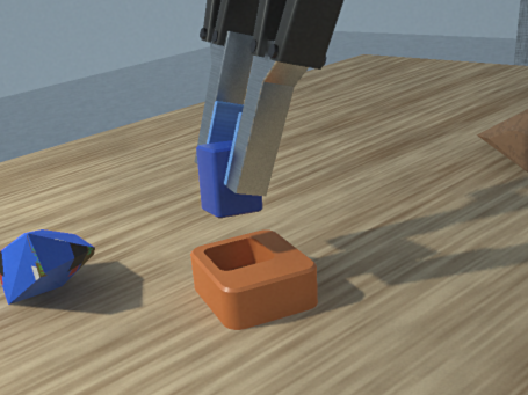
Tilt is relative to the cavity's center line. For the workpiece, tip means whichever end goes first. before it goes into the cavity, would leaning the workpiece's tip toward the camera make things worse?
yes
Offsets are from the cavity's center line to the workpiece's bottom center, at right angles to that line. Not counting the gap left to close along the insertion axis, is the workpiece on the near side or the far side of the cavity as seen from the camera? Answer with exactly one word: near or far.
far
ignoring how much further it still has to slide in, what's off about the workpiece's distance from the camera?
it's too far
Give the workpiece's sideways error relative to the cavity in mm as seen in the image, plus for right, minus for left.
-1.1 mm
